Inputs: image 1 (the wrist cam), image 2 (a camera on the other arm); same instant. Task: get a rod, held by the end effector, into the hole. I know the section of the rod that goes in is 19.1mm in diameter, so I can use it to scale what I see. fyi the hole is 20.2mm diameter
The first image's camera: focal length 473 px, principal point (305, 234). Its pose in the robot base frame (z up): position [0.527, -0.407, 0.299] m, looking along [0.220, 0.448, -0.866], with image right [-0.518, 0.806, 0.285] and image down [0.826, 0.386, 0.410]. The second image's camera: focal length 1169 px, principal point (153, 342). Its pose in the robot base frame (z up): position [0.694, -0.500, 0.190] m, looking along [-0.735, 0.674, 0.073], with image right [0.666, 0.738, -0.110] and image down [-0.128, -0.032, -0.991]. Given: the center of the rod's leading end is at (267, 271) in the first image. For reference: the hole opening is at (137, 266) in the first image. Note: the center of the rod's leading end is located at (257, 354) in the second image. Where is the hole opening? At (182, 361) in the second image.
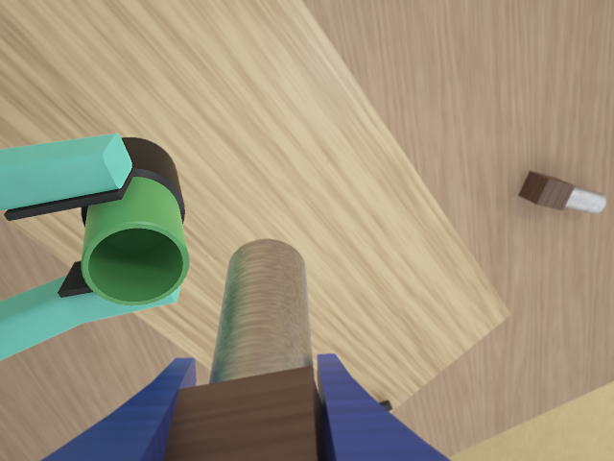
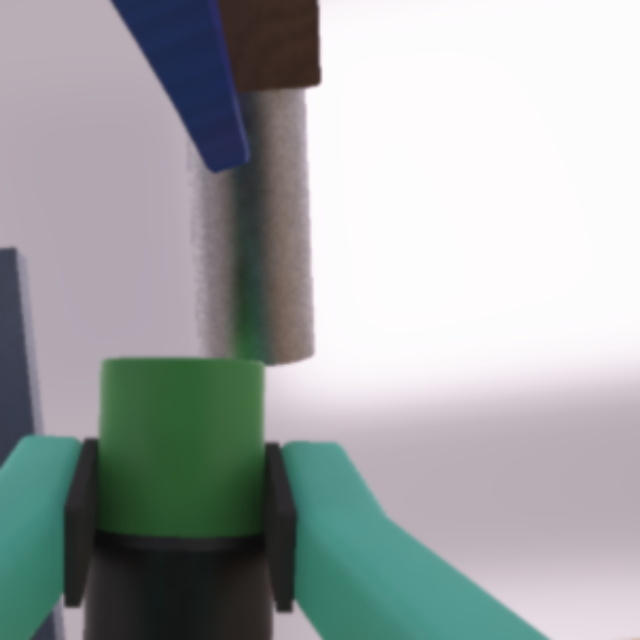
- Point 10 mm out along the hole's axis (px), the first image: (138, 293)
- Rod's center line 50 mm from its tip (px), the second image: (242, 39)
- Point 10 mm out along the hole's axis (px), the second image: (184, 290)
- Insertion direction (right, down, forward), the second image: [-0.02, 1.00, -0.07]
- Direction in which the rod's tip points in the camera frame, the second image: [0.06, 0.98, 0.19]
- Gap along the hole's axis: 2.7 mm
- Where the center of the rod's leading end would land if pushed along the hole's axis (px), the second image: (256, 371)
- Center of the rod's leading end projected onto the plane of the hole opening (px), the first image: (264, 265)
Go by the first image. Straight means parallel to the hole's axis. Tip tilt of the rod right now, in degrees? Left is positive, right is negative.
-15°
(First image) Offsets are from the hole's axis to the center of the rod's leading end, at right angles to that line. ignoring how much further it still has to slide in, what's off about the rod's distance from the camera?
it's too far
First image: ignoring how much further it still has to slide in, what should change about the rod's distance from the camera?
make it closer
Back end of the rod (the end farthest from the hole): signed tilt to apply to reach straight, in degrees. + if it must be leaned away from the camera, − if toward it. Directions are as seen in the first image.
3°
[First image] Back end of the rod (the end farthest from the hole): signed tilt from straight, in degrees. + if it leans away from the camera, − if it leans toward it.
-3°
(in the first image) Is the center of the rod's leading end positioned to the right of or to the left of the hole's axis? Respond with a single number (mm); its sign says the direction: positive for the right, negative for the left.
28.7
